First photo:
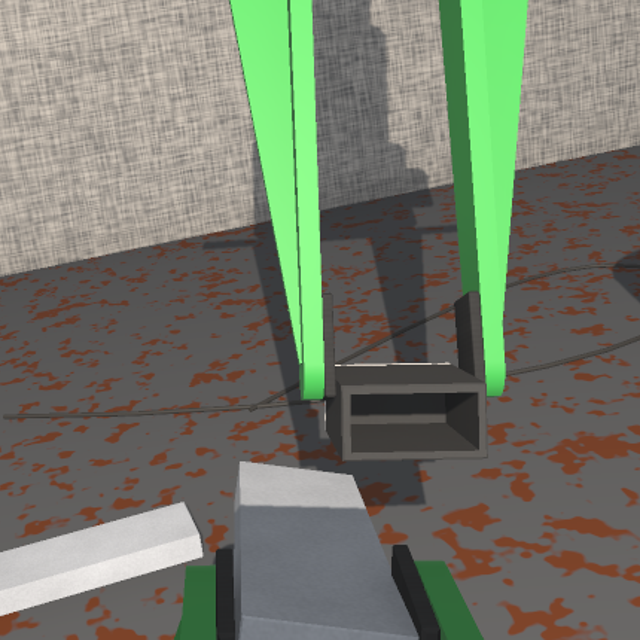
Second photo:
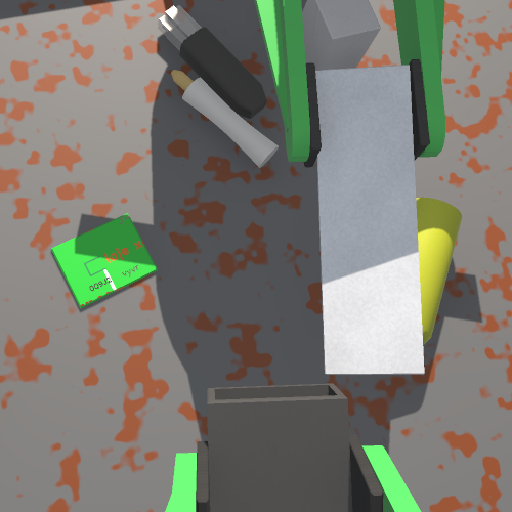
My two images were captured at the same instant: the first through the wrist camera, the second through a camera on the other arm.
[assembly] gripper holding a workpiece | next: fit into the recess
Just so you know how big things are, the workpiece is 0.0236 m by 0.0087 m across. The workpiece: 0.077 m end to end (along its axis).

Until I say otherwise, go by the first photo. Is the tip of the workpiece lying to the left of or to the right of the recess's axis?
left
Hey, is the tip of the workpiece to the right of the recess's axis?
no
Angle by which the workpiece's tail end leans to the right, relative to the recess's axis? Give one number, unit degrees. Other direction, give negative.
-1
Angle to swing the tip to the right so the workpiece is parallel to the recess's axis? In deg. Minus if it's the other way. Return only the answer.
-1
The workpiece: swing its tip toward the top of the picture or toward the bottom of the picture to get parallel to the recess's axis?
down
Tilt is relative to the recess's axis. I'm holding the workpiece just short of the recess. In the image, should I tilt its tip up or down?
Down
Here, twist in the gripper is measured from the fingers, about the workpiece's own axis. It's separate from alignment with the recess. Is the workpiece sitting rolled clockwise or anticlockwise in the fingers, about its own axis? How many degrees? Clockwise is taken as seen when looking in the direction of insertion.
clockwise, 8°
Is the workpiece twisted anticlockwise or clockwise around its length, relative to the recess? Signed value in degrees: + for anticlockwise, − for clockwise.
-8
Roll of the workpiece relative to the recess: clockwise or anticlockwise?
clockwise
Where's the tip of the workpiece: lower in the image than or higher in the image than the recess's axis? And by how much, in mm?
lower, 13 mm
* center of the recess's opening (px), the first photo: (414,422)
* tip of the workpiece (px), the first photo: (293,488)
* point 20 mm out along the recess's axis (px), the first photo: (435,441)
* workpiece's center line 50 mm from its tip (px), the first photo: (311,581)
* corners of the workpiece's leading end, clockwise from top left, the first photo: (239,460), (352,474), (346,516), (234,502)
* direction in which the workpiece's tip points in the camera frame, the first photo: [-0.01, -0.02, 1.00]
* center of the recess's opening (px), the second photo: (273,392)
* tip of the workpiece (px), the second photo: (372,372)
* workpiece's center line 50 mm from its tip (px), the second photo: (364,173)
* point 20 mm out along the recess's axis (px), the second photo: (270,304)
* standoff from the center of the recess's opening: 1 mm
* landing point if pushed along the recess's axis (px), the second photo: (372,377)
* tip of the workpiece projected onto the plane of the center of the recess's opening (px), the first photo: (292,486)
